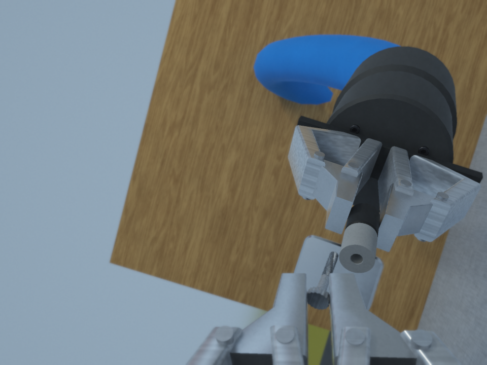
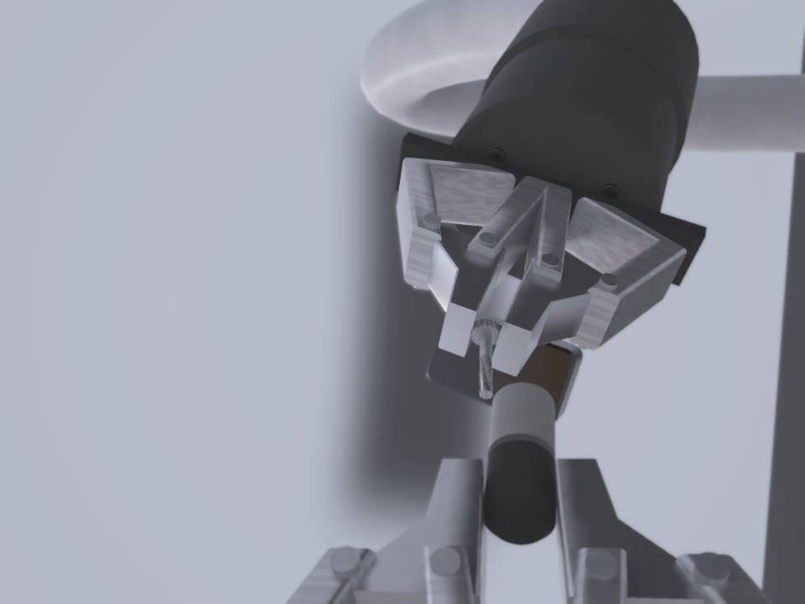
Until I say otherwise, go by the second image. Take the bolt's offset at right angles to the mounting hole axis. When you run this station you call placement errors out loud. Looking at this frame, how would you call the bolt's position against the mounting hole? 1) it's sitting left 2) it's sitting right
1
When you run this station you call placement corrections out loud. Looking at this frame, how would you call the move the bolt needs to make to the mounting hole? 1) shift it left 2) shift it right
2
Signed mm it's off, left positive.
7.9 mm
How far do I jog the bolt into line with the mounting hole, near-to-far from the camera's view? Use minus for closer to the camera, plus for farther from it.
-7.2 mm
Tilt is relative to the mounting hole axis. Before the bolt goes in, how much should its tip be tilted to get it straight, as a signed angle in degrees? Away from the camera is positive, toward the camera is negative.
-6°
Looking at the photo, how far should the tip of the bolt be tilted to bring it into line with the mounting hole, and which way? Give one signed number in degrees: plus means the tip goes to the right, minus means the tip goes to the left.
-4°
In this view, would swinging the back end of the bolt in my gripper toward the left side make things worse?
Yes
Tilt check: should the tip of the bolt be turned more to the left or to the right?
left
